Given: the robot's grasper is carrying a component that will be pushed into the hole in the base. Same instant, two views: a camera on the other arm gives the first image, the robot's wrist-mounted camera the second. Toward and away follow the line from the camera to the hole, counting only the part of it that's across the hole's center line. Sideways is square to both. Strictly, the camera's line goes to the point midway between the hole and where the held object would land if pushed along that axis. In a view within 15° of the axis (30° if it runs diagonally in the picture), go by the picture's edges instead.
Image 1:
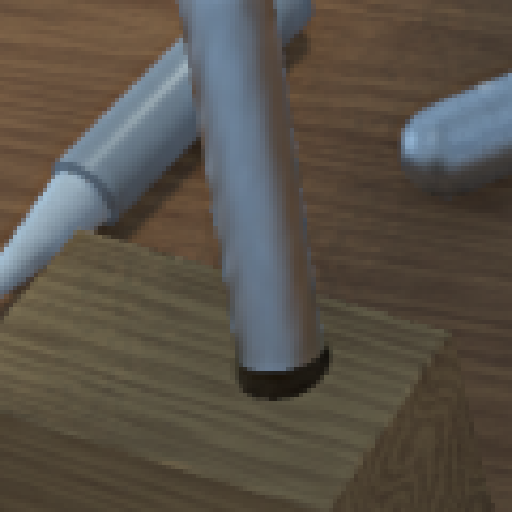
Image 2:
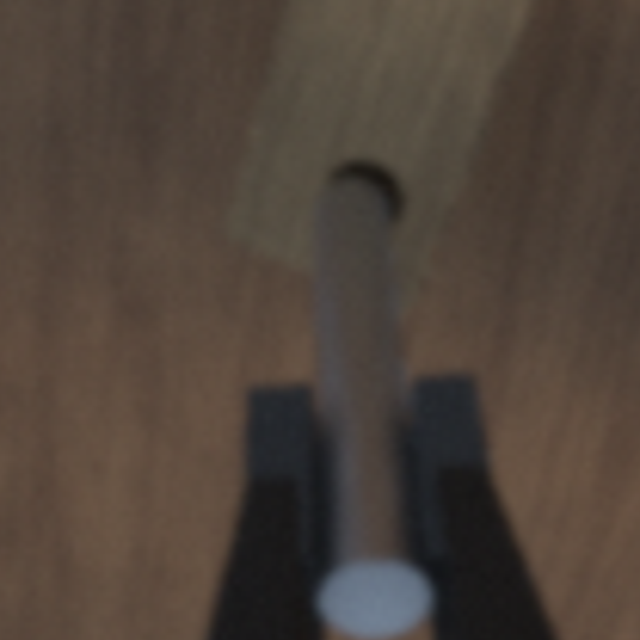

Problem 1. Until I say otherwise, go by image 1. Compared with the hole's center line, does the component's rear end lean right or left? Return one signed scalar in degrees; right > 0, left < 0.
+8
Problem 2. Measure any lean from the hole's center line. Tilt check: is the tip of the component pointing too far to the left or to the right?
left
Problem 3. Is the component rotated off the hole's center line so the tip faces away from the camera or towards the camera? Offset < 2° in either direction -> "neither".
towards
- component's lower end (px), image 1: [279, 350]
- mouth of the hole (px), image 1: [282, 362]
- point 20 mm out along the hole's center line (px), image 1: [248, 254]
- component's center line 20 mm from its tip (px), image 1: [258, 210]
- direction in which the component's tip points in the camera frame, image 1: [0.06, 0.86, 0.51]
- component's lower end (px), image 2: [350, 211]
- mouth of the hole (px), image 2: [365, 196]
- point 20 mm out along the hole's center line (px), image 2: [326, 261]
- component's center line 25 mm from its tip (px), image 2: [356, 300]
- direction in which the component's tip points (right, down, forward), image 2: [-0.05, -0.47, 0.88]
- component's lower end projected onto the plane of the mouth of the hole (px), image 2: [357, 200]
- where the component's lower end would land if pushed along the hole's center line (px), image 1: [286, 369]
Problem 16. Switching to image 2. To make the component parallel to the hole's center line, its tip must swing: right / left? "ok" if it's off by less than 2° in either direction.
right
